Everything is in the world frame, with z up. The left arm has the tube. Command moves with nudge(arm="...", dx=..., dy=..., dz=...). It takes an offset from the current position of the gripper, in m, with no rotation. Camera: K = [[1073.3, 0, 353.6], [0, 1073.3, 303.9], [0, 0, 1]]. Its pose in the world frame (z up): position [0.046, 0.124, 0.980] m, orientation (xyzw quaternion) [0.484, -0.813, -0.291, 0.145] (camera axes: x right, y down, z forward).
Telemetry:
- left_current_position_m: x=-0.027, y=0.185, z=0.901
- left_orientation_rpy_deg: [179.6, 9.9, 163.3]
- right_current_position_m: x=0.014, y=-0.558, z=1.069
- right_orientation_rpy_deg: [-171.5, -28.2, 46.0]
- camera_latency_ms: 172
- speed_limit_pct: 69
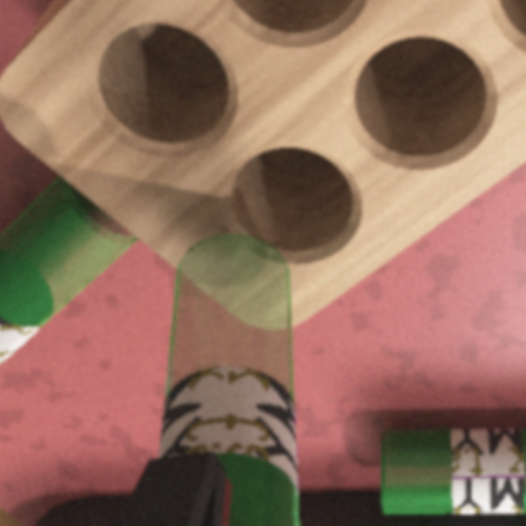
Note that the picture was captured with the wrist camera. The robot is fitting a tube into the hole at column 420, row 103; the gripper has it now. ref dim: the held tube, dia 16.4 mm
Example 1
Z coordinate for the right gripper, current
1.069
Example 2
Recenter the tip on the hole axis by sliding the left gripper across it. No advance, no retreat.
nudge(arm="left", dx=0.009, dy=-0.035, dz=0.000)
